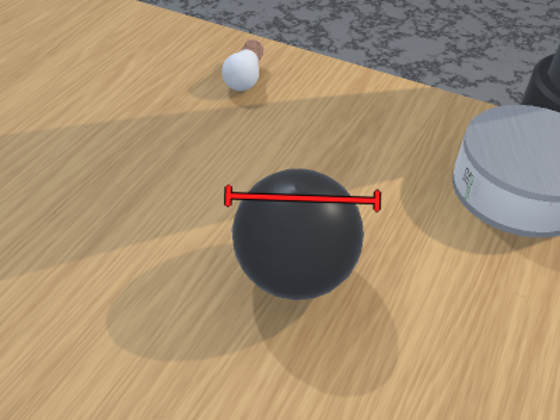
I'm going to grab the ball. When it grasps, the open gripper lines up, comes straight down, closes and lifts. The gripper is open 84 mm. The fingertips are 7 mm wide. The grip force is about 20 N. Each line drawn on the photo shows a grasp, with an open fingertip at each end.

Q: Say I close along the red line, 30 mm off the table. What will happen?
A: It slips out as the fingers close.
